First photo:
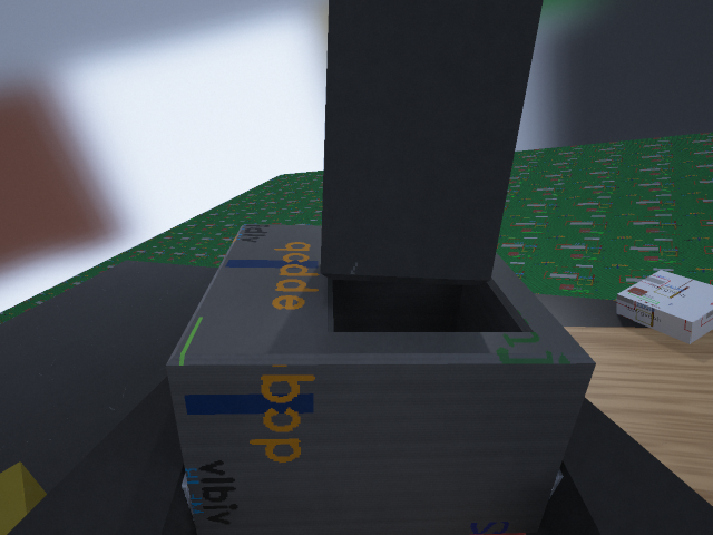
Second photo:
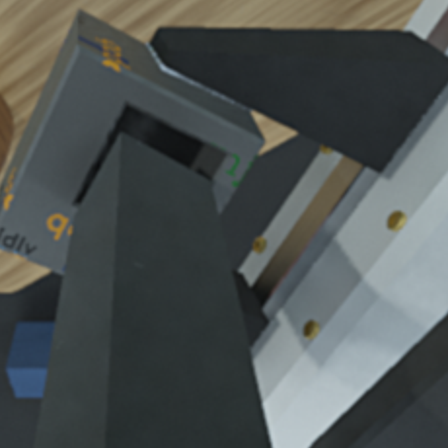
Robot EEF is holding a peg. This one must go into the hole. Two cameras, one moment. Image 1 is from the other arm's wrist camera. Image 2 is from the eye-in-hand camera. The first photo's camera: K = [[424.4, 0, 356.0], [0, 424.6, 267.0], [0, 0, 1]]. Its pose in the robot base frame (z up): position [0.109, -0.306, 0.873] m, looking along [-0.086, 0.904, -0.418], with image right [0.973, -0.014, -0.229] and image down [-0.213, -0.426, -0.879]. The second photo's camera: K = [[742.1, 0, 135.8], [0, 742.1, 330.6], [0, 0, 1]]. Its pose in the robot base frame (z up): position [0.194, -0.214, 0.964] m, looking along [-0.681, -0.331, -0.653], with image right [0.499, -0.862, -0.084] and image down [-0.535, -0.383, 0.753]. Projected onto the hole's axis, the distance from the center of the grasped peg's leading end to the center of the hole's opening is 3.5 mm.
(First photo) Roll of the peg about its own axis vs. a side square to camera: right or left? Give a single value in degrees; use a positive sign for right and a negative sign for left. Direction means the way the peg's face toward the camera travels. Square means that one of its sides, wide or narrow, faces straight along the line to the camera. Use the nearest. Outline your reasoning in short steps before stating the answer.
Across its tip, its midline runs from (332, 254) to (457, 260)
Square to the camera, that would run from (333, 251) to (459, 263)
So it's rolled about 9° right
Answer: 9
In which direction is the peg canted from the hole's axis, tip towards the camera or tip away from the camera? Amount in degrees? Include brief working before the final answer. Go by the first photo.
If it were straight, the peg would be seen about 66° from end-on
It's seen about 71° from end-on
Its back end leans 71 - 66 = 5° away from the camera, so its tip points towards the camera
Answer: 5° towards
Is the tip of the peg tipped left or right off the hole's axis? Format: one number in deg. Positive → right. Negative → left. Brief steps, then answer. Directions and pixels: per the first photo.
Tip at (395, 257)
20 mm back along its center line: (410, 101)
If it were straight, that would be at (409, 102)
The difference has a component of 1.2 px right
At about 8.43 px/mm, that's 1.2 / 8.43 = 0.1 mm
Its back end leans asin(0.1 / 20) = 0° that way
Answer: 0
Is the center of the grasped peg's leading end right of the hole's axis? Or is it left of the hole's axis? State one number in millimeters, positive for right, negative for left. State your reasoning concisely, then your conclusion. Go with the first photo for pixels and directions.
Tip at (395, 257), hole at (413, 283)
Gap along the axis ≈ 3.5 mm
Pushed straight in, it lands at (393, 280)
Its miss has a component of 20.5 px left
Scale that way ≈ 7.18 px/mm
Offset = 20.5 / 7.18 = 2.9 mm
Answer: -2.9
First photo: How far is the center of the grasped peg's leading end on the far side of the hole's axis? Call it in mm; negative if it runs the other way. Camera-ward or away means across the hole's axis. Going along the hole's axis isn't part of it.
0.4
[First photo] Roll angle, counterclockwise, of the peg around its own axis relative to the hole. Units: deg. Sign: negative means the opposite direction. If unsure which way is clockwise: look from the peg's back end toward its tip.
-2
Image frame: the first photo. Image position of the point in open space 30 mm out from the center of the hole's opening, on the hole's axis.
(440, 40)
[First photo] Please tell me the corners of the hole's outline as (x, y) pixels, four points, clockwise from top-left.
(332, 250), (468, 252), (525, 328), (333, 328)
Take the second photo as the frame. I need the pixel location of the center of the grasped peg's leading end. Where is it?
(141, 197)
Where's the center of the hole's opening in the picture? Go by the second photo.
(150, 180)
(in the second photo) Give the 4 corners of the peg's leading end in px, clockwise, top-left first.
(123, 138), (202, 181), (157, 251), (81, 212)
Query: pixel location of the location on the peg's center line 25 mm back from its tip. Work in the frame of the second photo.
(142, 254)
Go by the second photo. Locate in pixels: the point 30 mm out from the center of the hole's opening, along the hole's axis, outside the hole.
(163, 255)
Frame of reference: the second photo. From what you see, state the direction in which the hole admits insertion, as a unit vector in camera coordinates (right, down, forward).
[-0.05, -0.58, 0.81]
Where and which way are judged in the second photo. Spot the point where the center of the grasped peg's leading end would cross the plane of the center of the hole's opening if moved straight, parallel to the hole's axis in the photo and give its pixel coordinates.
(140, 189)
